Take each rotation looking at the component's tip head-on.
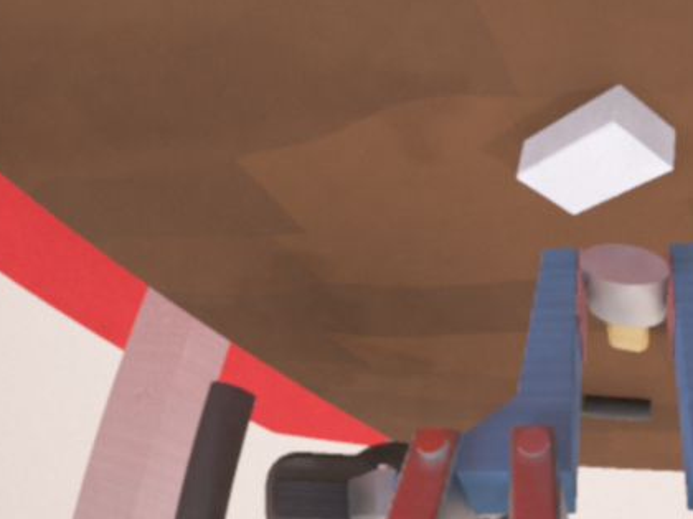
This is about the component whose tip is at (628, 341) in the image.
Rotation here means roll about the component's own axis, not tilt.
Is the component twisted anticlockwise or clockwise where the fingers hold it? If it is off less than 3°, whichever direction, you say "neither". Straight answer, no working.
anticlockwise
